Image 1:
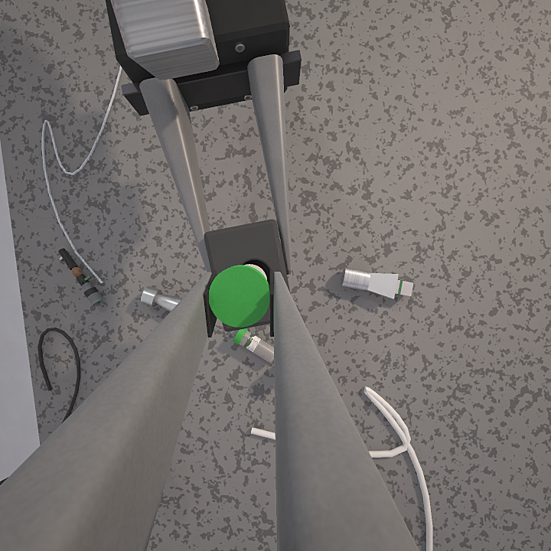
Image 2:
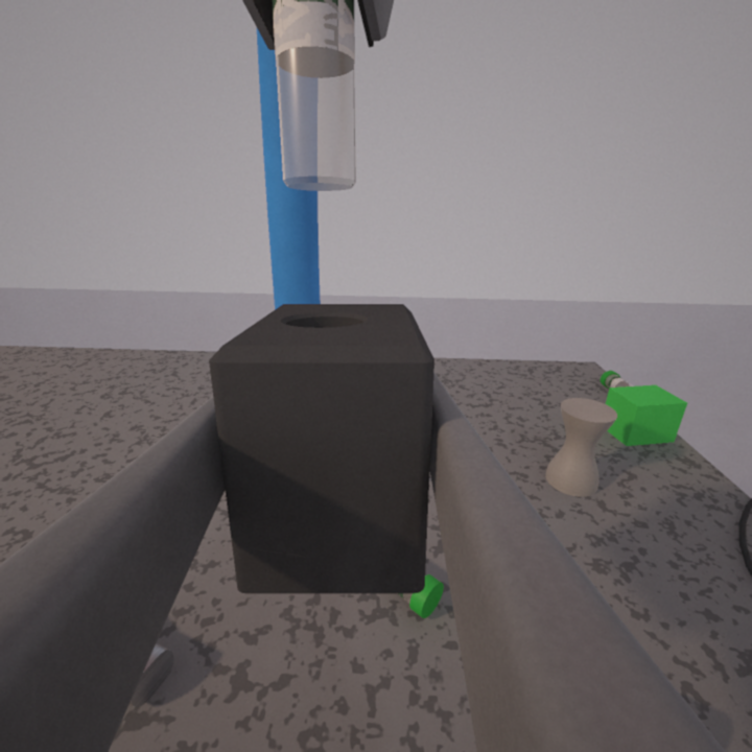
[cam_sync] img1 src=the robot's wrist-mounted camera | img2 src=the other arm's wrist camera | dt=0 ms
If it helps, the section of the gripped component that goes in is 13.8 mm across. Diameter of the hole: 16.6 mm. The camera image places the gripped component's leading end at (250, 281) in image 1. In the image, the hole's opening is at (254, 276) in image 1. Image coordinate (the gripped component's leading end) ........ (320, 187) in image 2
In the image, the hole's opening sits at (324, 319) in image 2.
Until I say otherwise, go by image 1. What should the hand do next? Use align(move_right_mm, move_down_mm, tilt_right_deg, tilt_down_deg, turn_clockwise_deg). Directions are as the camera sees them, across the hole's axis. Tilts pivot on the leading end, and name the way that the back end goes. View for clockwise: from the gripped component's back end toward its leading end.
align(0.3, 0.4, 0, 0, 0)
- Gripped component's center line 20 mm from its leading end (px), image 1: (245, 287)
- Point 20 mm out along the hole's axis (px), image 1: (251, 280)
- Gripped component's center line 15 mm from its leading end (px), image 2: (317, 97)
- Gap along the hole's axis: 25.6 mm
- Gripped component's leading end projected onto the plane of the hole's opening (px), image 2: (325, 319)
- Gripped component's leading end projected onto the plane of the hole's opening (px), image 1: (253, 276)
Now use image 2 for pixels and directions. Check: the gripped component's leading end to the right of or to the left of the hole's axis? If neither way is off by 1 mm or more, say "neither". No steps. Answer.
neither
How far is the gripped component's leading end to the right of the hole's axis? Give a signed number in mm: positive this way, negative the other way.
0.1
